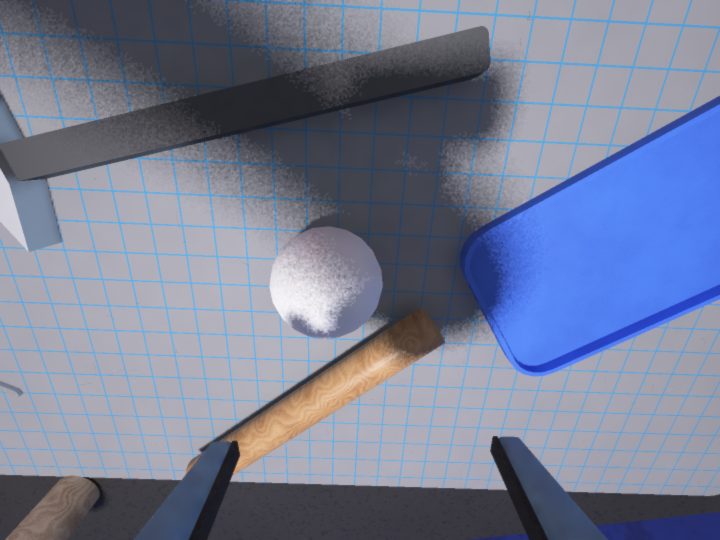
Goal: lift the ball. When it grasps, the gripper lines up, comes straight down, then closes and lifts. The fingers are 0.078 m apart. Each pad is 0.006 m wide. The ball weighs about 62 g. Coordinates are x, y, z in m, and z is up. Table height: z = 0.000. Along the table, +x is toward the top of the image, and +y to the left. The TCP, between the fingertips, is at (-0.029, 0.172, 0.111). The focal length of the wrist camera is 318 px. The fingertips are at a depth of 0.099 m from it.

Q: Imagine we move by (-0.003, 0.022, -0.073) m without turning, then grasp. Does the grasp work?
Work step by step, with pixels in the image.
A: Open fingertips: (248, 331) and (395, 329)
Their height above the table: 0.038 m
Way in: clear.
The fingers overlap it by 0.012 m from their tips.
They only catch its edge, so the first finger pushes it aside.
Answer: No
